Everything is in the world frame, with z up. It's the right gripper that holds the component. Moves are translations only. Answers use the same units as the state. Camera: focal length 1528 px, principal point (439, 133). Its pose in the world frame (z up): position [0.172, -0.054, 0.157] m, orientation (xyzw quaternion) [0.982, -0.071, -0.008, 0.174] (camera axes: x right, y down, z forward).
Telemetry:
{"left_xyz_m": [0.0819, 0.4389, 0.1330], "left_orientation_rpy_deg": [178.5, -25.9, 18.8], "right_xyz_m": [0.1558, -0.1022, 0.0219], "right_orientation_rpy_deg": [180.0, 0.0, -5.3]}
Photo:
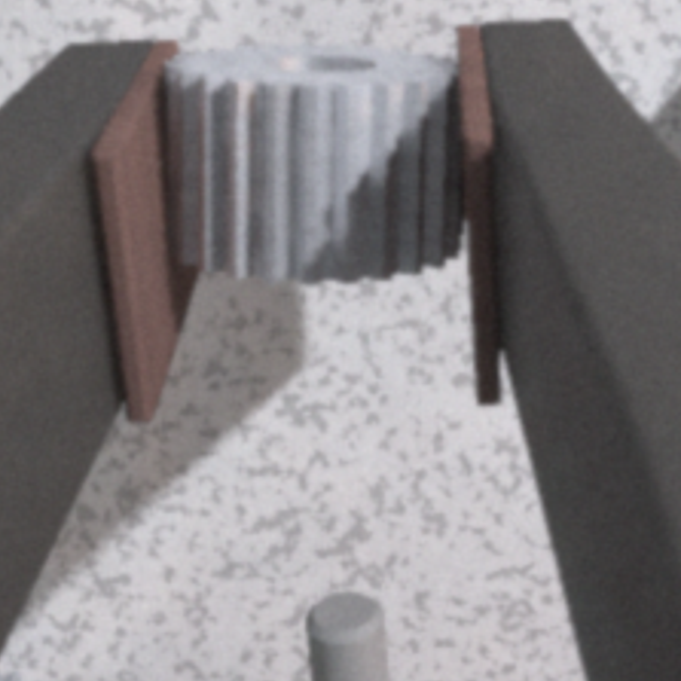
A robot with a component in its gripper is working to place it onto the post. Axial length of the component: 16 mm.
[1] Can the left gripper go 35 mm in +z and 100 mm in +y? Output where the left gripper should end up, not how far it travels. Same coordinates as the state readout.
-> [0.0819, 0.5389, 0.1680]
